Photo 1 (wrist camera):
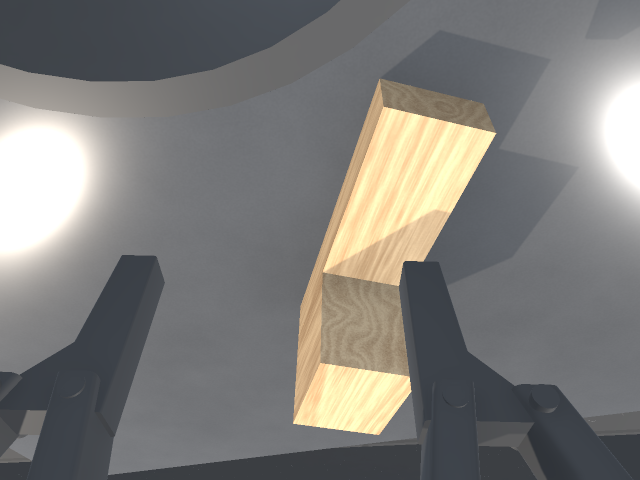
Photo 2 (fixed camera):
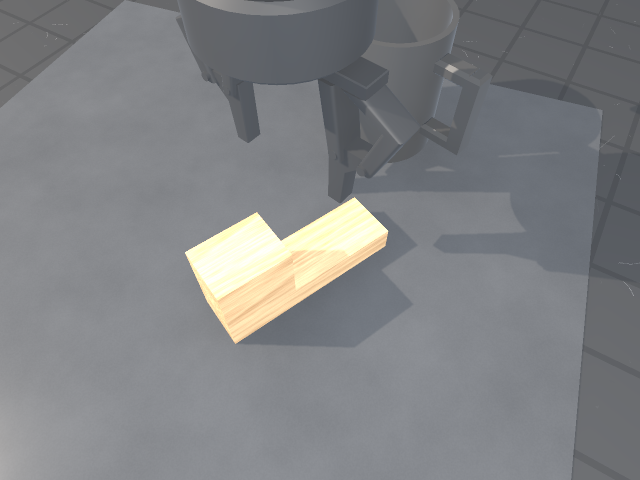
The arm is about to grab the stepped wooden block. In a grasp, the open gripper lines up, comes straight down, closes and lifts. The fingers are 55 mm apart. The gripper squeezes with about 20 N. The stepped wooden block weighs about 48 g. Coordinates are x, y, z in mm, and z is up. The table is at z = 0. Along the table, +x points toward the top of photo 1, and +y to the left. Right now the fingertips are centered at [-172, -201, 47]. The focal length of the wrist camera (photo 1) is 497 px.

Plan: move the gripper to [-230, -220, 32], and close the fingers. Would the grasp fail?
No

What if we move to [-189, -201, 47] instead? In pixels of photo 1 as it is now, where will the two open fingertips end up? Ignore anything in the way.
[173, 315] and [391, 319]

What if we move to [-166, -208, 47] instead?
[184, 250] and [434, 256]

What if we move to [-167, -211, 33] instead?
[210, 211] and [438, 215]
